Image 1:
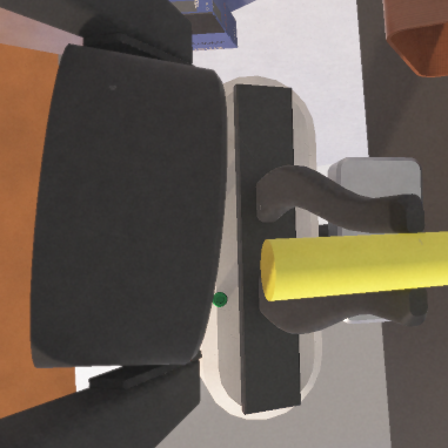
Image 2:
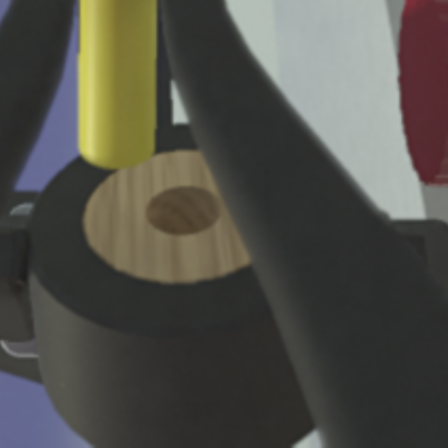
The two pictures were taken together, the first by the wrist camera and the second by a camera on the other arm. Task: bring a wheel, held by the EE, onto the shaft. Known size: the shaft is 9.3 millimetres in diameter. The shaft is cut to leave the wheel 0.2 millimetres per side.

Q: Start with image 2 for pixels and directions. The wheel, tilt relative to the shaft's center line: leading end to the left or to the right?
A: left
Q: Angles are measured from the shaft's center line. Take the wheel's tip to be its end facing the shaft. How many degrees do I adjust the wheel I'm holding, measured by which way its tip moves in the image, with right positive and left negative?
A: 6°
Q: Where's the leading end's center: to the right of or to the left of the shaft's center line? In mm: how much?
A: 8 mm right
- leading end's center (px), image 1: [200, 215]
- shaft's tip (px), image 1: [267, 270]
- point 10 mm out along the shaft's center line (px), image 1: [198, 274]
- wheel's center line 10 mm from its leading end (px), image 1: [123, 209]
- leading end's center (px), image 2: [183, 209]
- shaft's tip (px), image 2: [117, 146]
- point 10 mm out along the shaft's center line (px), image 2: [116, 219]
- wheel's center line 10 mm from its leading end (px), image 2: [190, 280]
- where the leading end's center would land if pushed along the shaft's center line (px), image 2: [185, 139]
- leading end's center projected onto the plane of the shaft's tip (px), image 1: [268, 213]
